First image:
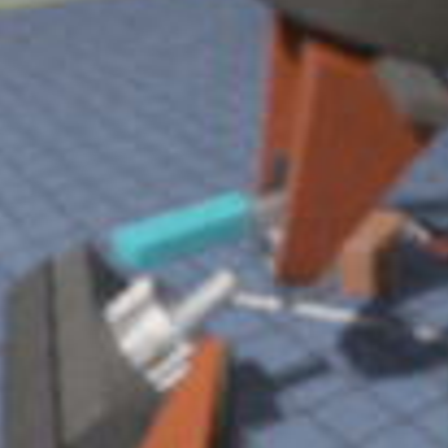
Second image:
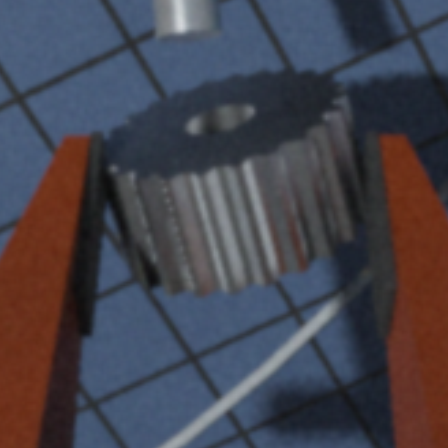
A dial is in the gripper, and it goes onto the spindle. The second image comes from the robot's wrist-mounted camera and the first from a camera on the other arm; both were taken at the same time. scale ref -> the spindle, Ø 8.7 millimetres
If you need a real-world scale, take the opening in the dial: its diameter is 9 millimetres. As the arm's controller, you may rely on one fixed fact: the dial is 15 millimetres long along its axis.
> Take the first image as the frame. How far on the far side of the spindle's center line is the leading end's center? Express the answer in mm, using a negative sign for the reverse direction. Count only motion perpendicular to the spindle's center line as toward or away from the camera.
4.0
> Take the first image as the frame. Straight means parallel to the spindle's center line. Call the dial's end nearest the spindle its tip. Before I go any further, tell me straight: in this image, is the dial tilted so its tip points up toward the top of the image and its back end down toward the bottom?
Yes
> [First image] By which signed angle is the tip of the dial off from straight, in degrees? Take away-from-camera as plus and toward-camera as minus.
-21.4°
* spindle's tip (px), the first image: (234, 279)
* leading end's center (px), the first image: (267, 257)
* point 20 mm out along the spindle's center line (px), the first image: (287, 235)
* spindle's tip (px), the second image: (189, 36)
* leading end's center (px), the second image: (220, 119)
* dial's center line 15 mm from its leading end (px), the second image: (248, 223)
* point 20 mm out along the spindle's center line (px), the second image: (204, 193)
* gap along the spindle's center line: 10.7 mm
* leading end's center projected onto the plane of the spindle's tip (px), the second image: (211, 37)
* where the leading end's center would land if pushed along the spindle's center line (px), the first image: (239, 280)
